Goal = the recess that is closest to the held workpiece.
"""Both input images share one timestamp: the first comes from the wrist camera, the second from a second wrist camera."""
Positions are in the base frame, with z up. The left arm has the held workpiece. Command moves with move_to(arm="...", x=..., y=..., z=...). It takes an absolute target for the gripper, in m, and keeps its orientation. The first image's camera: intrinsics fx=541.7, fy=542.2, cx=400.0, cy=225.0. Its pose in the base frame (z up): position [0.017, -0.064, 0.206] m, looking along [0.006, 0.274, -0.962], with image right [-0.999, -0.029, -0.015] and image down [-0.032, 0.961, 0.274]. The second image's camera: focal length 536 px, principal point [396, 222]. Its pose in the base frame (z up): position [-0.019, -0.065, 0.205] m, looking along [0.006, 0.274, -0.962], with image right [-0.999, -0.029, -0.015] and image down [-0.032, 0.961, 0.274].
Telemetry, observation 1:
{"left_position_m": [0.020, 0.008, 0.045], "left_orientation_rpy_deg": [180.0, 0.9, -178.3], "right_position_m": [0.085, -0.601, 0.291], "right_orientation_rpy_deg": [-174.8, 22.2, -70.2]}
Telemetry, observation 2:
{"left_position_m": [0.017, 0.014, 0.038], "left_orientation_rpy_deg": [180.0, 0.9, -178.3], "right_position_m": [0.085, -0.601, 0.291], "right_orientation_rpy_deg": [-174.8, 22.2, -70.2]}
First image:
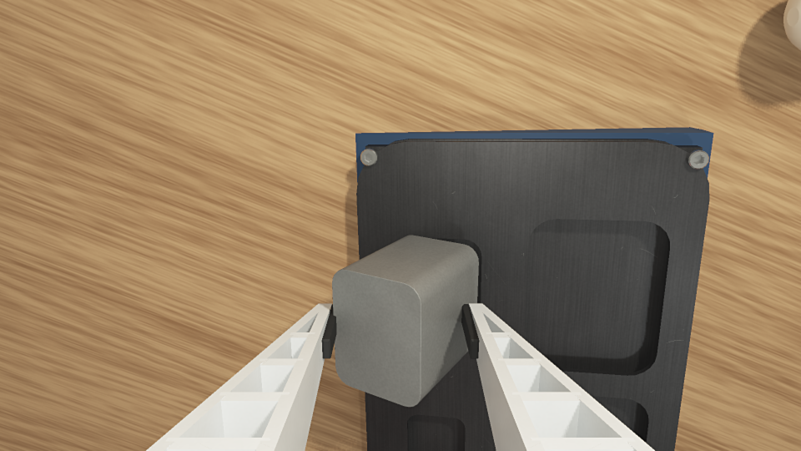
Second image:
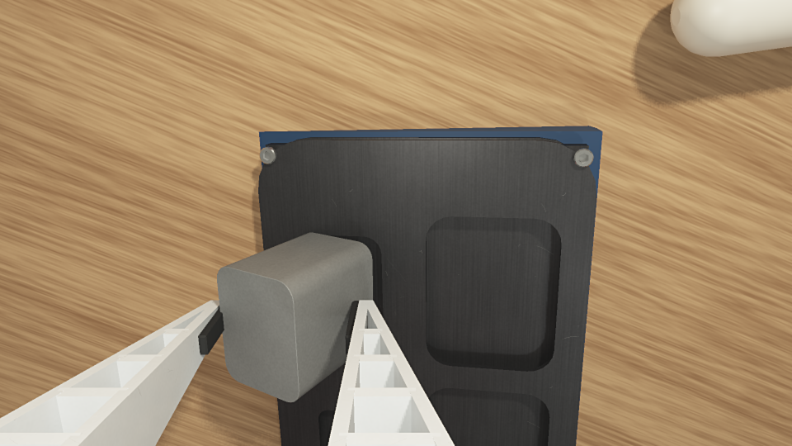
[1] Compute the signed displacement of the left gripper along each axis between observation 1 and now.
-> [-0.003, 0.006, -0.007]
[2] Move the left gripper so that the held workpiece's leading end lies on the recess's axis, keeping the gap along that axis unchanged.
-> move_to(arm="left", x=0.018, y=0.017, z=0.038)
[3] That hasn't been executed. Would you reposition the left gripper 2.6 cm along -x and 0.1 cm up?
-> move_to(arm="left", x=-0.009, y=0.014, z=0.039)
